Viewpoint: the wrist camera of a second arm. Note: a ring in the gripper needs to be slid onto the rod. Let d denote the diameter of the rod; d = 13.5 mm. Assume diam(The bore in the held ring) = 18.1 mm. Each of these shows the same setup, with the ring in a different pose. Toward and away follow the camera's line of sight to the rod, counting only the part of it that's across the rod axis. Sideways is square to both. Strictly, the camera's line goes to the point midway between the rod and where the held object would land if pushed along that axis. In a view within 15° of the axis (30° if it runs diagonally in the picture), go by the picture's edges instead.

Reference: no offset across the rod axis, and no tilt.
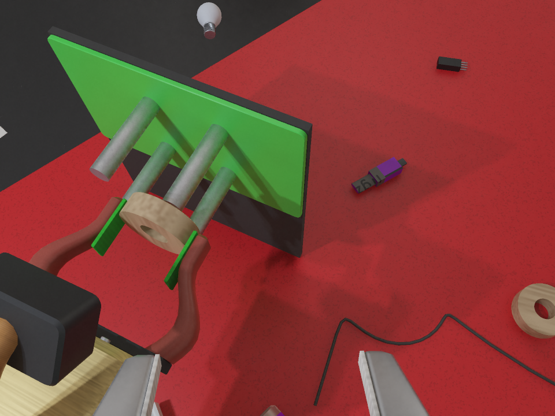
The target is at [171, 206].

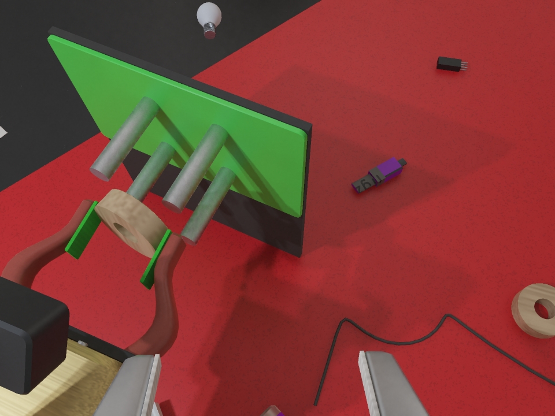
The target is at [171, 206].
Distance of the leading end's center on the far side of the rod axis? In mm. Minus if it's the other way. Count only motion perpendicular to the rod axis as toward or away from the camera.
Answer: 6
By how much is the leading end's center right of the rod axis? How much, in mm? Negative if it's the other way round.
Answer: -12
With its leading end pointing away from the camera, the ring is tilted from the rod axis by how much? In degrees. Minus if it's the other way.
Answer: 0.9

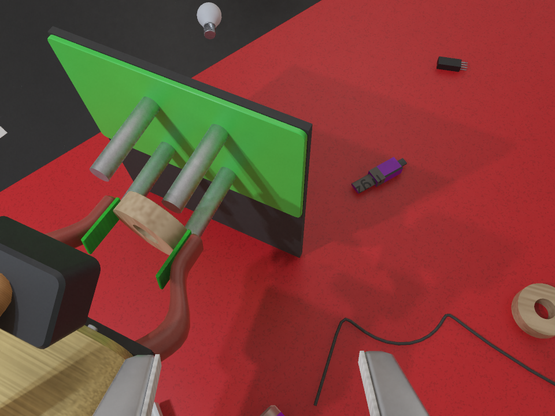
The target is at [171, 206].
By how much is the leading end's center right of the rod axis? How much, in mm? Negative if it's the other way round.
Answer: -3
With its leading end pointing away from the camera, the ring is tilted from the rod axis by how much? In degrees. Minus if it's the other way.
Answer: -4.6

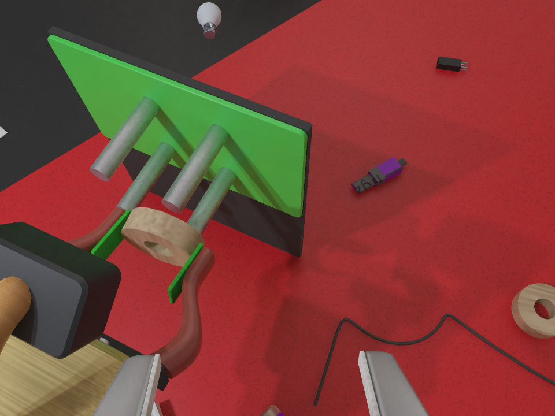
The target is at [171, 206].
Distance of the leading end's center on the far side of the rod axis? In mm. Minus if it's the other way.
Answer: -4
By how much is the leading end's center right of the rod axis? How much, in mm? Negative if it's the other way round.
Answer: 5
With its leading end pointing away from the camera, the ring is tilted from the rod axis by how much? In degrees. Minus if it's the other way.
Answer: 3.2

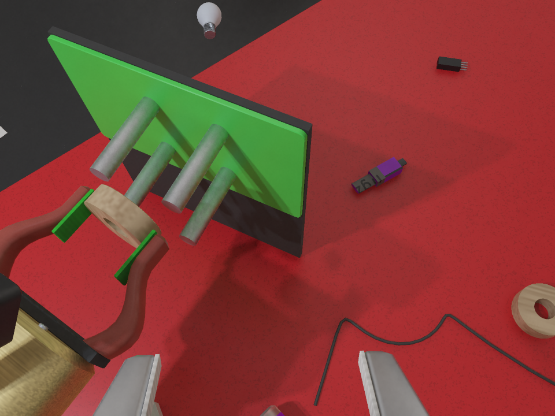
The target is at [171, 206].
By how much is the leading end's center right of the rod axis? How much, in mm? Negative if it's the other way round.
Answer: -18
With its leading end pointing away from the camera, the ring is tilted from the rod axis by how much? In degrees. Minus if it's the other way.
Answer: -3.9

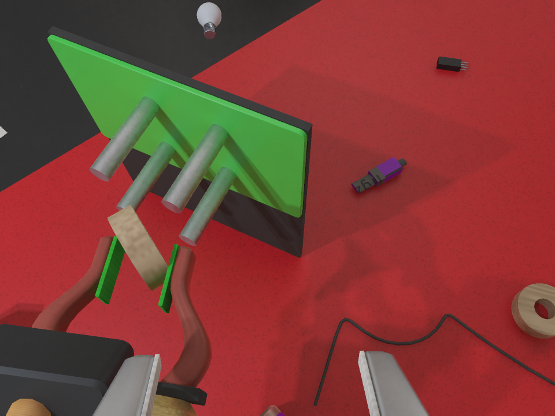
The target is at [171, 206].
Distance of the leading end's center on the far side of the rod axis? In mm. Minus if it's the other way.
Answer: -19
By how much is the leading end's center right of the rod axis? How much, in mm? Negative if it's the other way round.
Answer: 2
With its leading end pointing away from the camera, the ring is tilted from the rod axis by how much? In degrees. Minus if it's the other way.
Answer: -13.1
